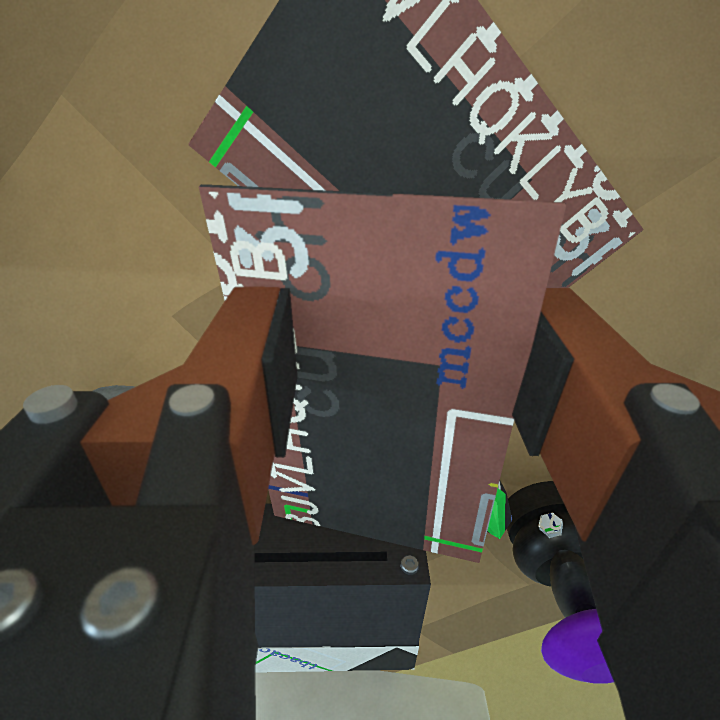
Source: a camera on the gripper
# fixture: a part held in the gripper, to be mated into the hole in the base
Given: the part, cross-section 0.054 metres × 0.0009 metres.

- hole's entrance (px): [293, 557]
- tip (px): [371, 537]
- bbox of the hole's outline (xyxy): [197, 551, 387, 563]
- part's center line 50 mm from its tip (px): [368, 386]
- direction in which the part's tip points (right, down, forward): [0.03, 0.81, 0.59]
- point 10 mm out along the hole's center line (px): [290, 538]
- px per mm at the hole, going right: 3.4
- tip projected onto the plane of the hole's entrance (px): [369, 581]
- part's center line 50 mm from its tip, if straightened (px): [379, 386]

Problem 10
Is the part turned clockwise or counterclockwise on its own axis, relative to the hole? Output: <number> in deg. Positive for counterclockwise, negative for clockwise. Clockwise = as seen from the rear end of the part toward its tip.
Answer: -16

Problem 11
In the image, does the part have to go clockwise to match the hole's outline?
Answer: No.

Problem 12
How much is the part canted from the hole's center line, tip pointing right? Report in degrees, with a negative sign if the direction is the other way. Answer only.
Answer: 2

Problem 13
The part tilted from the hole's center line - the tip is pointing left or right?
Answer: right

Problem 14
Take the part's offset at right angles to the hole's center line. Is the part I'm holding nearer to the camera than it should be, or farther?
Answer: It's nearer than it should be.

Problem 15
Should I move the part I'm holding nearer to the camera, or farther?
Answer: I should move it farther.

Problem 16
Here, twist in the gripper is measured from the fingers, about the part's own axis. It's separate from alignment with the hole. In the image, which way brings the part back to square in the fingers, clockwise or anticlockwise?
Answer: anticlockwise

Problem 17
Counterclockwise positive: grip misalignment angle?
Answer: -16°
